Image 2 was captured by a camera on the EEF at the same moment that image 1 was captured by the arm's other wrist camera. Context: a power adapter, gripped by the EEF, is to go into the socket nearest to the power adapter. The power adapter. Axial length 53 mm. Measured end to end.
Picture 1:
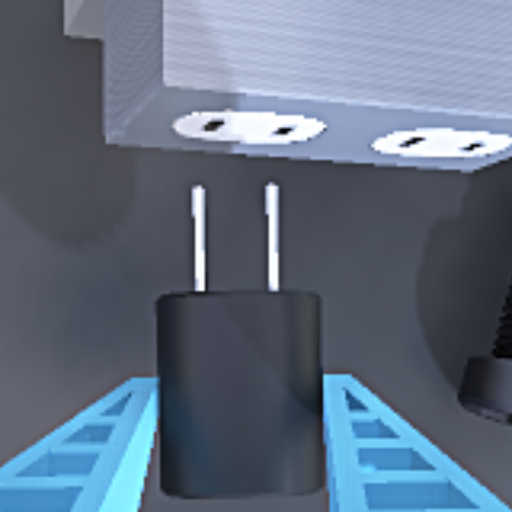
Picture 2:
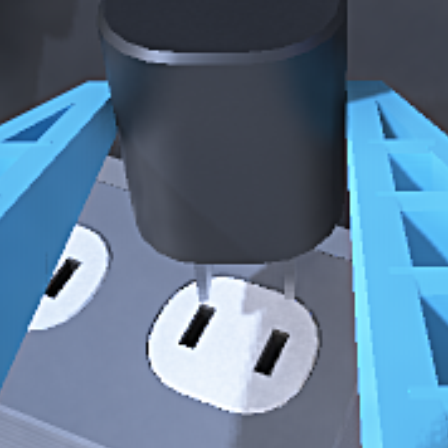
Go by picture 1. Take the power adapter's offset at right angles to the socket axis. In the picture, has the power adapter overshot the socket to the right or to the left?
It has overshot to the left.
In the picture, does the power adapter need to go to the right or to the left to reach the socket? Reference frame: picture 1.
It needs to go to the right.
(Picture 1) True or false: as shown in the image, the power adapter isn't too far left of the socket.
False
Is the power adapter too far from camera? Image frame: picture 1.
Yes
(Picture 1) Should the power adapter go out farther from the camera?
No
